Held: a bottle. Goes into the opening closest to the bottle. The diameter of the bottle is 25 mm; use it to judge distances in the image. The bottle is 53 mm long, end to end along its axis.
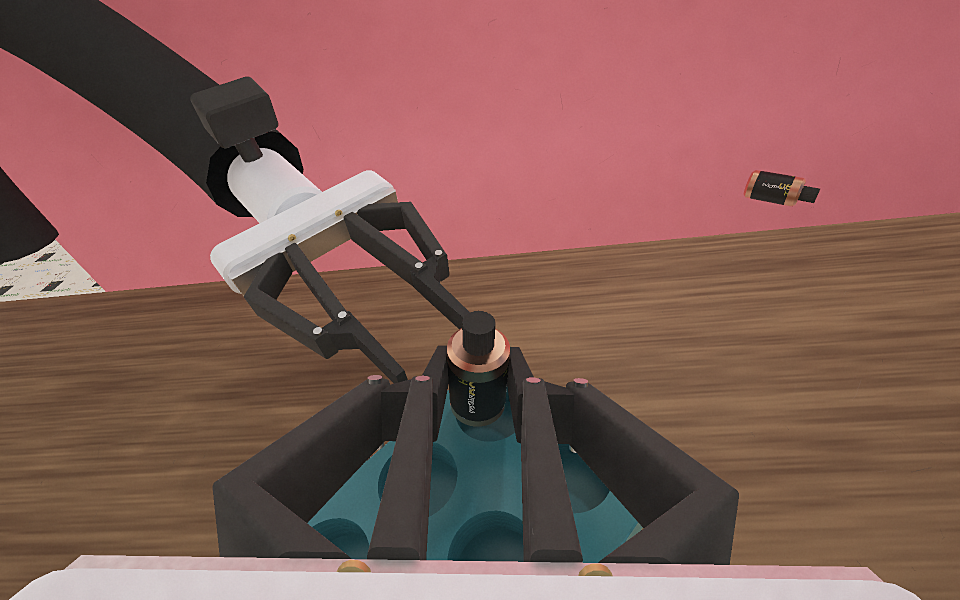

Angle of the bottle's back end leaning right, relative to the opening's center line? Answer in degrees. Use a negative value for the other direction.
+8

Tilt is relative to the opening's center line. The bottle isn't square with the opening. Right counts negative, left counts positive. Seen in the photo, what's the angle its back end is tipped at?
-8°

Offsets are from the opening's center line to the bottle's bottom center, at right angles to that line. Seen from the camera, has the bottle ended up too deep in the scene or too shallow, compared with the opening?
Too deep

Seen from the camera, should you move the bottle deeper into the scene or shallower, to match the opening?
Shallower
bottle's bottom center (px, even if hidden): (477, 404)
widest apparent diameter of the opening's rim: 72 px
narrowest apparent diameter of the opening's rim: 62 px
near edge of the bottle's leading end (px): (481, 424)
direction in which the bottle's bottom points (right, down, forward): [-0.01, 0.74, 0.67]
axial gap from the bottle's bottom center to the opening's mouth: 3.6 mm
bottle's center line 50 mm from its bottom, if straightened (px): (460, 329)
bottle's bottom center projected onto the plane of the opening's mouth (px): (478, 408)
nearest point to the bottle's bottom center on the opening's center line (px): (490, 403)
